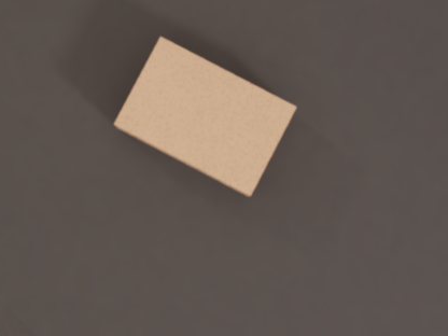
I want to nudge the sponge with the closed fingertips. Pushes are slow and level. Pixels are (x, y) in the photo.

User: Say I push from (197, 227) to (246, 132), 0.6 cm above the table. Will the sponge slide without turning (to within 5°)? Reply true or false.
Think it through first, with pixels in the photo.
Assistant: In the photo, it goes mostly up.
The center of mass is at (205, 117).
The push's line passes right of the center of mass.
Pushing up, right of the center of mass, turns it counterclockwise.
Answer: false
